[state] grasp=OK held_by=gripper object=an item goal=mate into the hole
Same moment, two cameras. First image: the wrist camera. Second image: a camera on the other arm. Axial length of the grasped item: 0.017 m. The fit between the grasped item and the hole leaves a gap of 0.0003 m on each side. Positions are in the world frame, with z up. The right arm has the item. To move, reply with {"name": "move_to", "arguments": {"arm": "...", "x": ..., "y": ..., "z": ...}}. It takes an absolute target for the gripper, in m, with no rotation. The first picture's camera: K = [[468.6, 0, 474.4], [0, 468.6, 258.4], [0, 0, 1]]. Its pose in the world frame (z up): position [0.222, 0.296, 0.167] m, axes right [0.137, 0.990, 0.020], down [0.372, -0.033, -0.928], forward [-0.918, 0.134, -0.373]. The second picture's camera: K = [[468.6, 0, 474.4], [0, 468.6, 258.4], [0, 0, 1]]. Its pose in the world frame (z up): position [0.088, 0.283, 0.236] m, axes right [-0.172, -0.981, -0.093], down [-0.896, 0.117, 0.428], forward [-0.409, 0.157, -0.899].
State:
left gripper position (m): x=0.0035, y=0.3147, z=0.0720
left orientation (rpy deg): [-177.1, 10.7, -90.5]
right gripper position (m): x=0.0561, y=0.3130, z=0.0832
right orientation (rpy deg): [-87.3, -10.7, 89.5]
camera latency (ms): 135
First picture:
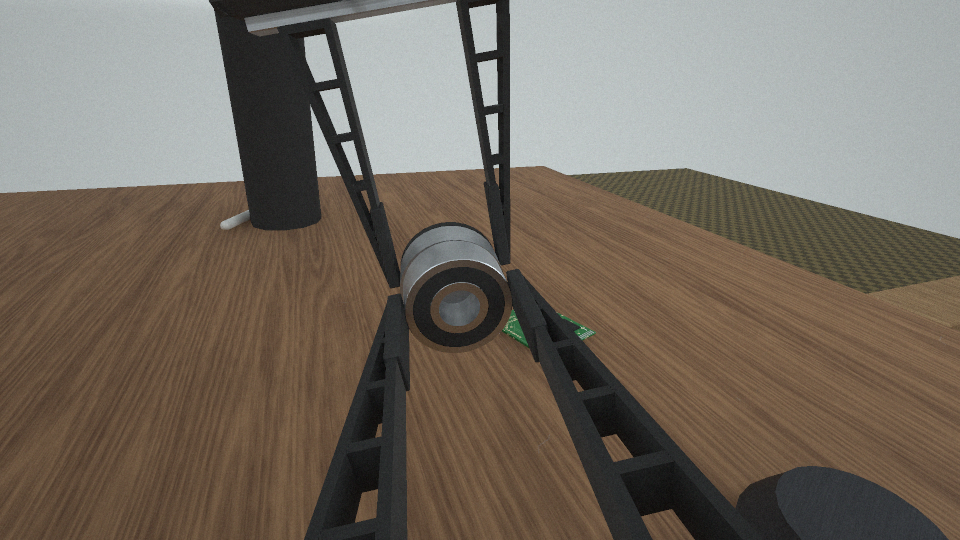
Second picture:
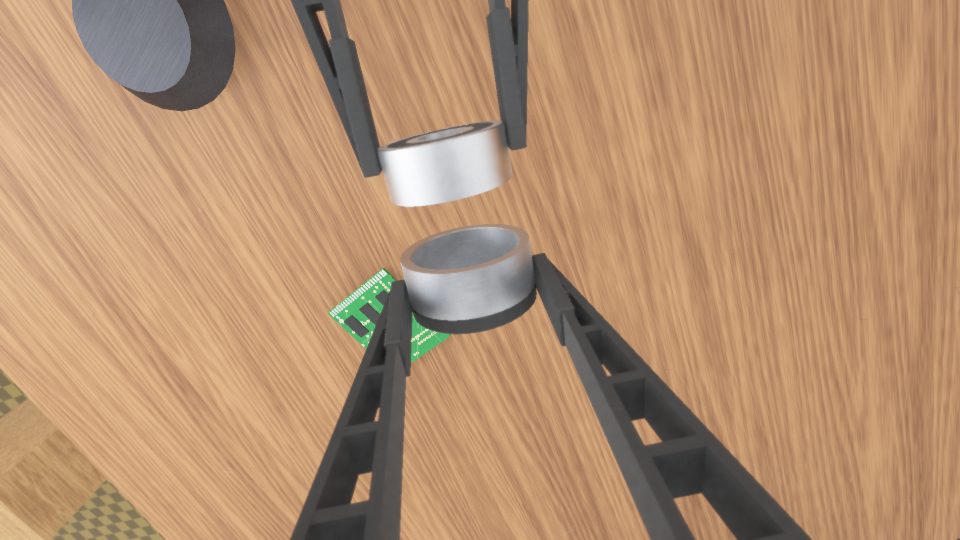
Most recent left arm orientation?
[-177.1, 10.7, -90.5]
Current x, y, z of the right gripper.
x=0.0561, y=0.3130, z=0.0832
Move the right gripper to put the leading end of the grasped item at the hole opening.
{"name": "move_to", "arguments": {"arm": "right", "x": 0.0279, "y": 0.3155, "z": 0.0689}}
